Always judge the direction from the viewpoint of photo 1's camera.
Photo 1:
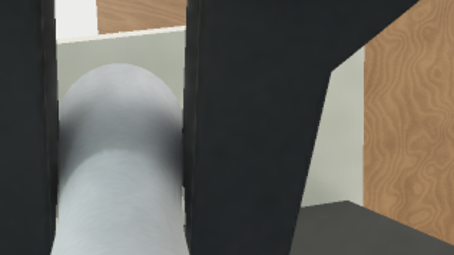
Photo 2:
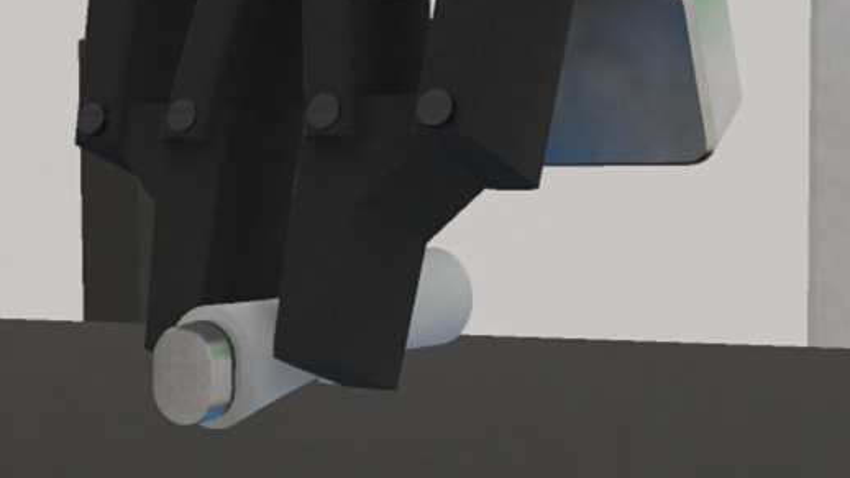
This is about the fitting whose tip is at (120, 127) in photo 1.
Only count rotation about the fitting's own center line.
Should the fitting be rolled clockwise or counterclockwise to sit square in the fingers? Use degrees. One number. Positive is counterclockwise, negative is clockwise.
-4
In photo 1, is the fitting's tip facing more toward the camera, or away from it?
away
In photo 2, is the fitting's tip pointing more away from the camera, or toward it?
toward
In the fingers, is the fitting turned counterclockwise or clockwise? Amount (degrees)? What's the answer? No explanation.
counterclockwise, 4°
